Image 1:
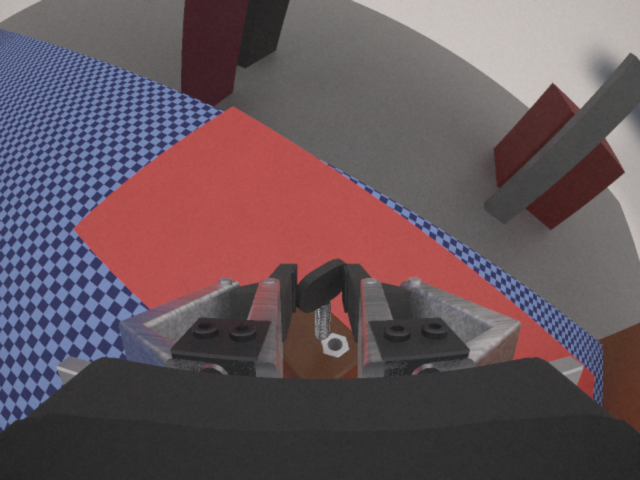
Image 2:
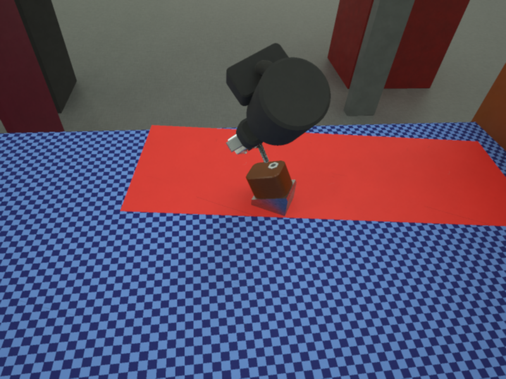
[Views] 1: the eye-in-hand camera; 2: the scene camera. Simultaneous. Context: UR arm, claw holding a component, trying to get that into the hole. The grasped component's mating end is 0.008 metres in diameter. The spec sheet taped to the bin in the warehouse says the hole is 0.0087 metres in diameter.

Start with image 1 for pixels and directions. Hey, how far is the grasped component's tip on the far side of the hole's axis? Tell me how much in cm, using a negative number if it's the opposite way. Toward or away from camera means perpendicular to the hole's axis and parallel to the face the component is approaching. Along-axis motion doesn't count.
-0.08
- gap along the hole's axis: 1.15 cm
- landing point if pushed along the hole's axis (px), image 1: (322, 344)
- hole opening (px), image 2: (273, 165)
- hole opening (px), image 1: (335, 344)
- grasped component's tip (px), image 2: (266, 161)
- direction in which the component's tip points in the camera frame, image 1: [0.00, 0.77, 0.64]
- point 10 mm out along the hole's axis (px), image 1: (336, 335)
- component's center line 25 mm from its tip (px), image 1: (322, 306)
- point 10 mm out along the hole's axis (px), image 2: (270, 159)
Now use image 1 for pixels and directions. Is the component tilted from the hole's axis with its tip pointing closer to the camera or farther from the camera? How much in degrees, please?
0°
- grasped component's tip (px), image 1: (322, 334)
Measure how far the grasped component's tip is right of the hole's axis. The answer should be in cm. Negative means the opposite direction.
-0.75
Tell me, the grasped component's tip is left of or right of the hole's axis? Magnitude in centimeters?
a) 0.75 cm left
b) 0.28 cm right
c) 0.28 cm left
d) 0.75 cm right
a
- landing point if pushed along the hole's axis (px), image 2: (269, 167)
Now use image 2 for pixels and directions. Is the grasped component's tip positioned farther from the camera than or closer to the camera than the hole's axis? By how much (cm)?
0.26 cm closer
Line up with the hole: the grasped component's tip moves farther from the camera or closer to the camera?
farther
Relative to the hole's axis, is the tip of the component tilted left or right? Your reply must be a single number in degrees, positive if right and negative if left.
0
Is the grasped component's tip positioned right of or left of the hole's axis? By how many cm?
0.71 cm left
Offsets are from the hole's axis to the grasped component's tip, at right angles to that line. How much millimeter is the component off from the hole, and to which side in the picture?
7.1 mm to the left
